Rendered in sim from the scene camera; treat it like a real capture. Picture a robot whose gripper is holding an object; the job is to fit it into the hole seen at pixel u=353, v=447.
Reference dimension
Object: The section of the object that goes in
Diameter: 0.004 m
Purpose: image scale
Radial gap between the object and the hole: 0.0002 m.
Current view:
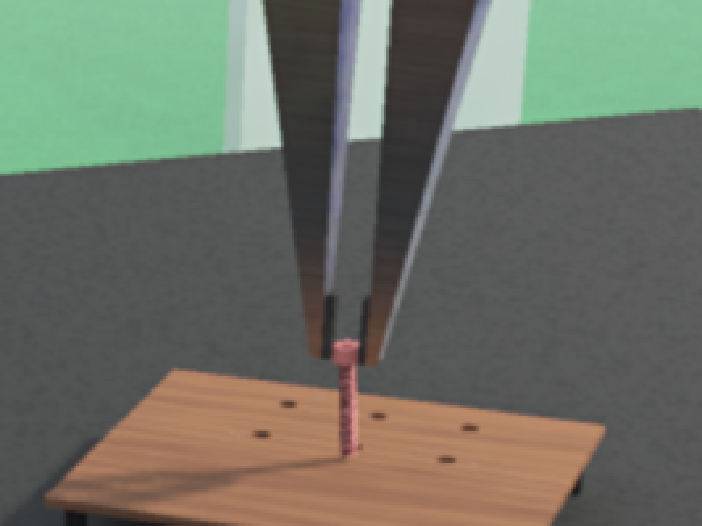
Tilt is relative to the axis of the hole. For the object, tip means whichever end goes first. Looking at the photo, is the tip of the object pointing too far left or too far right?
It's pointing too far right.

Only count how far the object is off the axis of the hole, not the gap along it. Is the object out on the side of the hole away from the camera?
No

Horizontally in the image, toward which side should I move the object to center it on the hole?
The right.
